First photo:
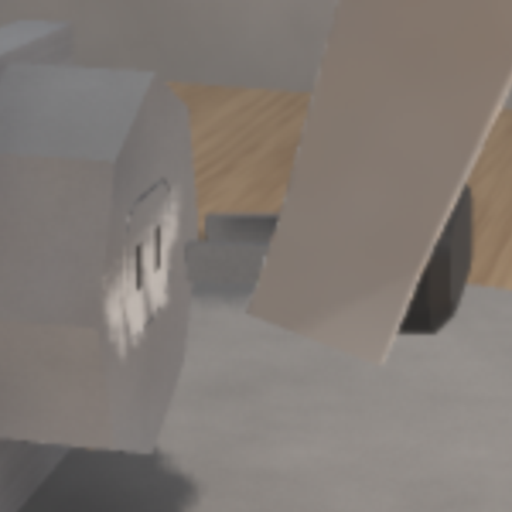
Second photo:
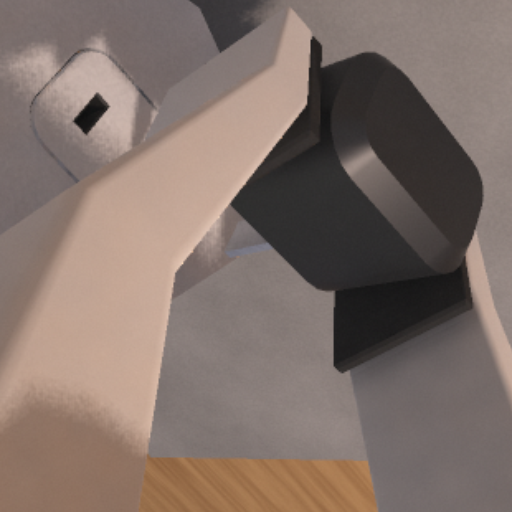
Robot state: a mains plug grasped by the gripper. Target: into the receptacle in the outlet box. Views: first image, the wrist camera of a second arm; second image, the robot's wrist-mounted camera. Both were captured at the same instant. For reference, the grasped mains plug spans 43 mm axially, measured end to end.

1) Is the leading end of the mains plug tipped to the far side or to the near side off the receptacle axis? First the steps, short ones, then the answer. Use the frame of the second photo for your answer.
If it were straight, the mains plug would be seen about 46° from end-on
It's seen about 43° from end-on
Its rear end leans 46 - 43 = 3° to the near side, so its leading end points to the far side
Answer: Far side
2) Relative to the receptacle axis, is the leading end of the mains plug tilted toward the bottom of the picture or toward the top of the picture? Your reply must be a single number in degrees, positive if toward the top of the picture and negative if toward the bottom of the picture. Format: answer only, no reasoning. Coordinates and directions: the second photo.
4
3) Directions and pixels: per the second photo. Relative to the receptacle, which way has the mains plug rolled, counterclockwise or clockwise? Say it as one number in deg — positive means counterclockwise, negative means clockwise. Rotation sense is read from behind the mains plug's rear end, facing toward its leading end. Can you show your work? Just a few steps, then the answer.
Across its leading end, its midline runs from (177, 186) to (235, 242)
Matched to the receptacle, that would run from (180, 182) to (233, 246)
So it's rolled about 7° counterclockwise
Answer: 7
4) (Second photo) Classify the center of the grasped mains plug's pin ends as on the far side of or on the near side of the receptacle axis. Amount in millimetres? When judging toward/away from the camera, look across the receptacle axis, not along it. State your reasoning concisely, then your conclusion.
The second photo: leading end at (207, 215), receptacle at (117, 142)
The first photo: leading end at (196, 247), receptacle at (148, 257)
Let g be the gap along the axis, d the offset away from the second photo's camera, and s the offset downward in the second photo
s ≈ 16.4 mm
In the second photo it looks 7.2 mm out along the axis: 0.68 g + 0.73 d - 0.06 s = 7.2
In the first photo it looks 7.5 mm out along the axis: 0.97 g - 0.04 d - 0.24 s = 7.5
Solving: g = 11.8 mm, d = 0.2 mm
Answer: 0.2 mm to the far side
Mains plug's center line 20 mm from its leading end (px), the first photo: (317, 248)
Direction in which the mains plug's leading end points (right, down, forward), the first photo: [-0.97, -0.05, 0.25]
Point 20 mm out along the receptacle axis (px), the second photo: (199, 103)
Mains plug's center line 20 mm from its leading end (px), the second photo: (299, 192)
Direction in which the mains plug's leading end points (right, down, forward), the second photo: [-0.75, 0.18, 0.64]
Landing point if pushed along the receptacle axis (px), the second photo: (158, 233)
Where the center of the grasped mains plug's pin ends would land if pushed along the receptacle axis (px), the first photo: (124, 241)
